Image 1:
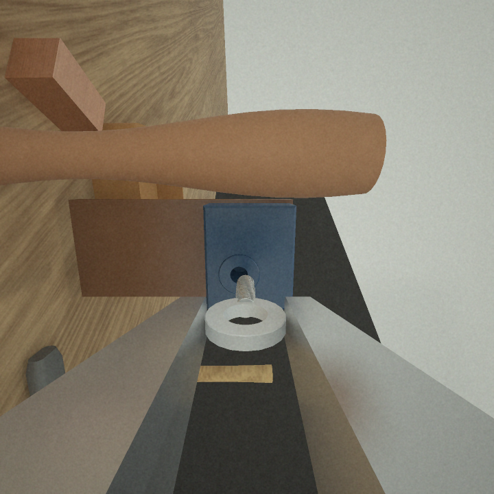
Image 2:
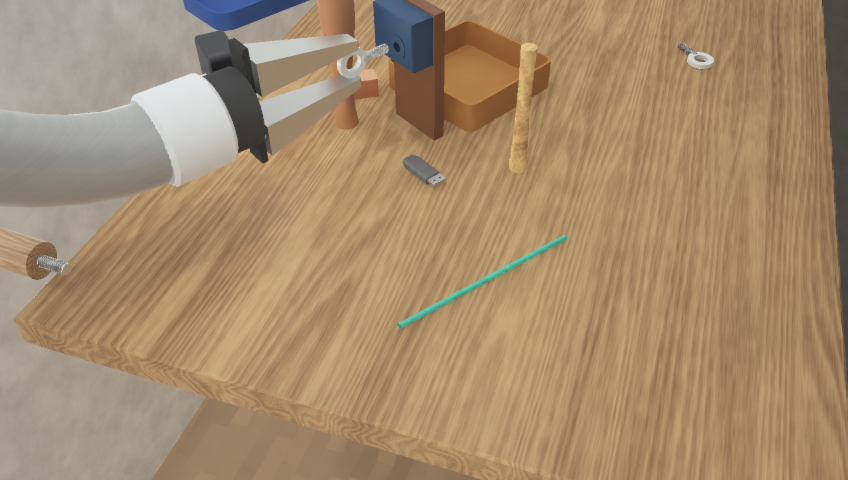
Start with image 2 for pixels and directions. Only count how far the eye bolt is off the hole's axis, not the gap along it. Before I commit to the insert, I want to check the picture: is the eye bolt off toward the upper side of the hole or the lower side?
It's off toward the upper side in the picture.

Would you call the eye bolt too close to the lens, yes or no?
Yes

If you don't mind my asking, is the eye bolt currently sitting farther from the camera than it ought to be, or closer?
closer

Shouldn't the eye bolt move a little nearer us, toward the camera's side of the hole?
No
